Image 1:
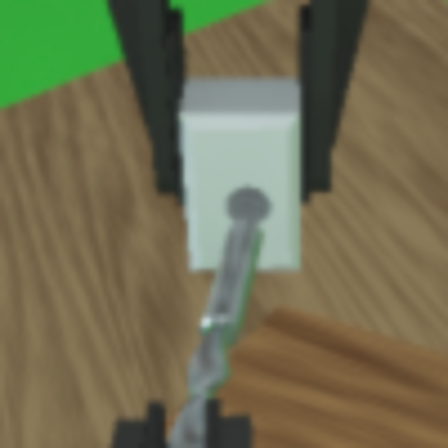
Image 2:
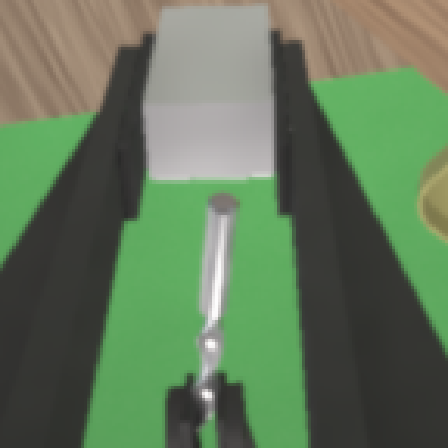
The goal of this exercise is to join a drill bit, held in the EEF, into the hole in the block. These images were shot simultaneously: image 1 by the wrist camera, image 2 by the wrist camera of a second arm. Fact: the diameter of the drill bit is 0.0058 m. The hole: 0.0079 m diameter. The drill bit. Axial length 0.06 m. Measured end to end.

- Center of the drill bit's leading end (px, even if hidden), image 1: (245, 233)
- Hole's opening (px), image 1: (247, 206)
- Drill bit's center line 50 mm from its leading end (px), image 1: (191, 445)
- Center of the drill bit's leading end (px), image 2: (223, 200)
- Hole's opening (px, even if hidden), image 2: (220, 123)
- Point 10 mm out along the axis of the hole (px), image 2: (222, 167)
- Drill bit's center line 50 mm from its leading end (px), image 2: (205, 388)
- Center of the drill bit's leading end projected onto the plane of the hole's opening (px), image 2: (221, 136)
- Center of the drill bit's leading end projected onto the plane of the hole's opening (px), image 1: (248, 187)
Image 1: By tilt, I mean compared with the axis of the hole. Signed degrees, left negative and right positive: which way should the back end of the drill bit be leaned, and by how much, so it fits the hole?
+6°
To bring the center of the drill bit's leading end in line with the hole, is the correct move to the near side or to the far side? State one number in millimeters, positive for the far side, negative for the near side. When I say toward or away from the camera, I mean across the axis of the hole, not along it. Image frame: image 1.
3.7
